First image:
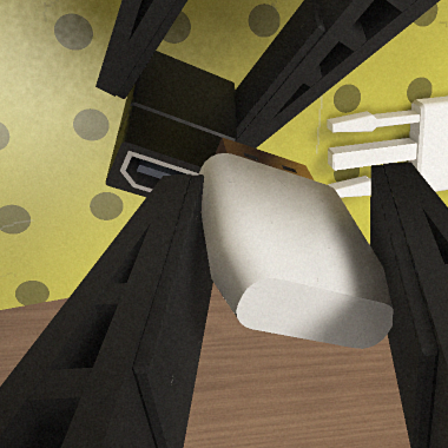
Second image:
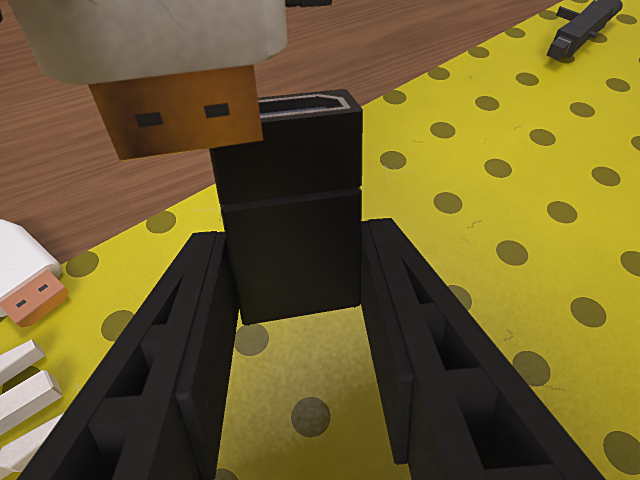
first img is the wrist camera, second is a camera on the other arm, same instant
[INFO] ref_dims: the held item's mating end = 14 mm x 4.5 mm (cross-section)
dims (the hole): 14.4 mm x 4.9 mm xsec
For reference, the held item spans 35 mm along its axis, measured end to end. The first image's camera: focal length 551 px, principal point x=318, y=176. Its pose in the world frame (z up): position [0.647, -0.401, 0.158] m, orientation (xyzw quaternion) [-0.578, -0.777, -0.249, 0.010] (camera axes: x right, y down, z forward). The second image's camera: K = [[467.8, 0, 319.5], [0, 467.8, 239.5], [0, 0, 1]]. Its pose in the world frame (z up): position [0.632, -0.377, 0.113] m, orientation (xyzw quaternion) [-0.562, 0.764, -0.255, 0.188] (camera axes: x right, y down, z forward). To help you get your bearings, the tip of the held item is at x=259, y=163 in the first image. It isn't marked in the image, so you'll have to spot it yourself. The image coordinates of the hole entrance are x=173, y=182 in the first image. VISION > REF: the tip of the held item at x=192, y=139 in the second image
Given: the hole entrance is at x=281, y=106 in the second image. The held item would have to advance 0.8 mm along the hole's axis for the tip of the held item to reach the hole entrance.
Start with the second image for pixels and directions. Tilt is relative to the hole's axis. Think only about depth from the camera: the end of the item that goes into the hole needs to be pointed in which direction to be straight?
Toward the camera
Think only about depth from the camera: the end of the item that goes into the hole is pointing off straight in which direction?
Away from the camera
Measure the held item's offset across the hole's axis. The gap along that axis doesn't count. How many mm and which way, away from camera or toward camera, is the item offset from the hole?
9 mm toward the camera.
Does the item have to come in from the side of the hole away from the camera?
No
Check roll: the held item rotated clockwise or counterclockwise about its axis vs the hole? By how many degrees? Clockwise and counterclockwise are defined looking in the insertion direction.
1.0 degrees counterclockwise
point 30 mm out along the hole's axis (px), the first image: x=156, y=350
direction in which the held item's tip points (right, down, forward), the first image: [-0.26, -0.45, 0.85]
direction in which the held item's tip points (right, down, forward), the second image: [0.01, 0.67, 0.75]
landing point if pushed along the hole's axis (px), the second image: x=193, y=146
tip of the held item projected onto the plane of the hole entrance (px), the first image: x=259, y=160
